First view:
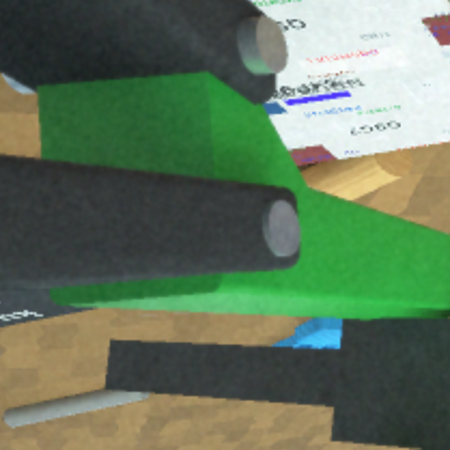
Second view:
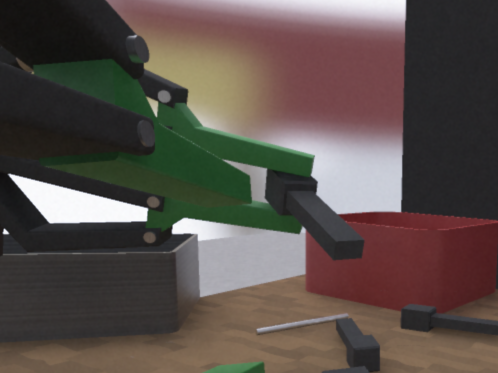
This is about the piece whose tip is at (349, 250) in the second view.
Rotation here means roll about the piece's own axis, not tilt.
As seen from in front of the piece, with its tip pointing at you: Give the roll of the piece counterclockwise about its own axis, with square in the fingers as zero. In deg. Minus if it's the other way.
+6
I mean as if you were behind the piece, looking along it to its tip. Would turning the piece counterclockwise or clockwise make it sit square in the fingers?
Counterclockwise
